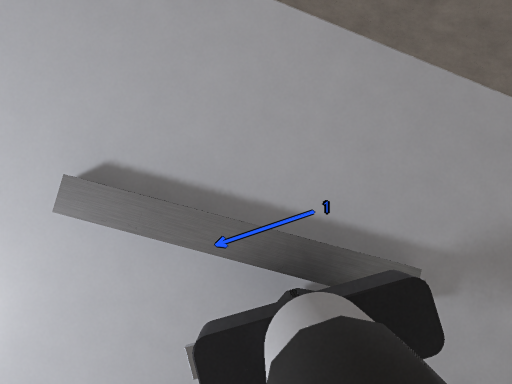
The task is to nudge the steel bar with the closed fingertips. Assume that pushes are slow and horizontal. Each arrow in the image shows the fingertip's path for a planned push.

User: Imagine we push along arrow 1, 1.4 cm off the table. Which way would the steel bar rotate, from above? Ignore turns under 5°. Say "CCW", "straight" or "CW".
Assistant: straight

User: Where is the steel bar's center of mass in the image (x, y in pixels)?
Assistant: (237, 239)
